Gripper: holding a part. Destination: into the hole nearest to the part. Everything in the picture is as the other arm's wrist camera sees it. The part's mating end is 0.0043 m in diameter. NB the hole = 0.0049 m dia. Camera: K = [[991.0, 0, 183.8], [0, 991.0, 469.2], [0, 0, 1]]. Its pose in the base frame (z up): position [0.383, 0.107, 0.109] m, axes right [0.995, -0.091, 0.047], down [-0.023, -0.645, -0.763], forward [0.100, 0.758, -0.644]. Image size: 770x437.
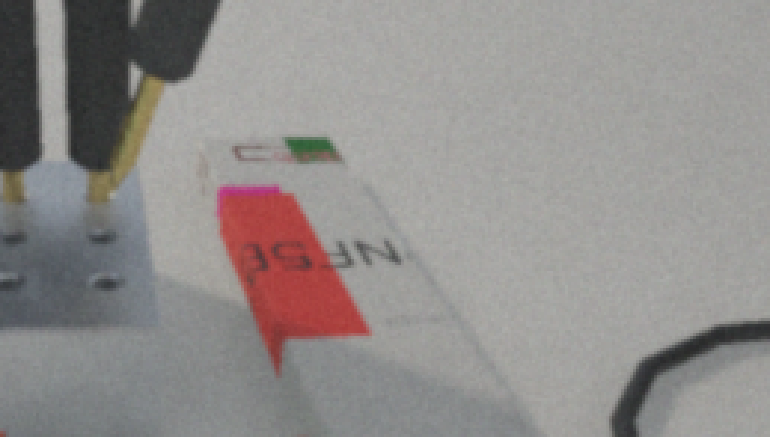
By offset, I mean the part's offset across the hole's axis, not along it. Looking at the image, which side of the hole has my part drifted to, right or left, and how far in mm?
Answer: Right, 1.5 mm
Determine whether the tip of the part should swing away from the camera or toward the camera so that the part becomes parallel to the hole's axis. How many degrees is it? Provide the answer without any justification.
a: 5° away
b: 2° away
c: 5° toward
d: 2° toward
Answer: a
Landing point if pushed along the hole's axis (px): [111, 240]
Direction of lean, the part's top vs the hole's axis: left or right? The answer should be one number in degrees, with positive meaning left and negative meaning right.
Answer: -19
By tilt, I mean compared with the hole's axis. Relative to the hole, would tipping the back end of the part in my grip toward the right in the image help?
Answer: No
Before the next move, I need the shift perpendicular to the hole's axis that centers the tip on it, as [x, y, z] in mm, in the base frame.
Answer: [-1.5, 1.4, 0.0]
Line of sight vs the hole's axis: 63°
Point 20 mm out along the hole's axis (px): [102, 127]
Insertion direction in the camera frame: [-0.05, 0.76, 0.64]
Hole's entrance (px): [102, 236]
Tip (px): [111, 194]
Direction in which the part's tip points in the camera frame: [-0.37, 0.77, 0.52]
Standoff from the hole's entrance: 8.7 mm
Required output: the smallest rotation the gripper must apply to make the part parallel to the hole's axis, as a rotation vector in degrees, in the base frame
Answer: [4, -20, 0]
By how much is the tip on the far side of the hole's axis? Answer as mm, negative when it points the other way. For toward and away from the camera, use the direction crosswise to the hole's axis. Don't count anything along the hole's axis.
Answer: -1.3
